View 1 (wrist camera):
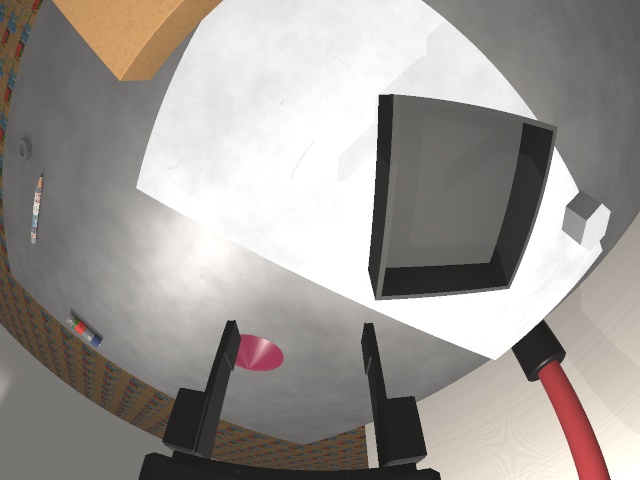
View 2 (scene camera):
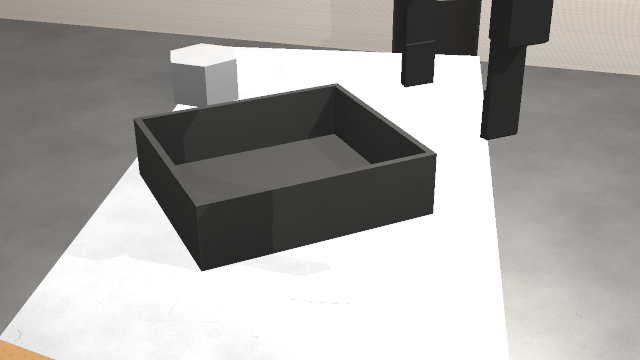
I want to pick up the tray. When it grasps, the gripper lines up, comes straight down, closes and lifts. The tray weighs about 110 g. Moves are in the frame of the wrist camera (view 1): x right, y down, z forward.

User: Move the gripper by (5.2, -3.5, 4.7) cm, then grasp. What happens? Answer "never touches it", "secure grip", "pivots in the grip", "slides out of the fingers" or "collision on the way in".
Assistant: secure grip

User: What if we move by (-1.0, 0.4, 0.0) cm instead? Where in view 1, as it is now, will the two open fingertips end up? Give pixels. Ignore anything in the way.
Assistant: (221, 334) and (343, 338)

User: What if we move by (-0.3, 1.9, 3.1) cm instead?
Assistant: (249, 341) and (349, 343)

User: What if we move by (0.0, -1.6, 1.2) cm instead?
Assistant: (243, 296) and (359, 298)

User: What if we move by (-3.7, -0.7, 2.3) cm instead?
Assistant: (195, 303) and (295, 309)
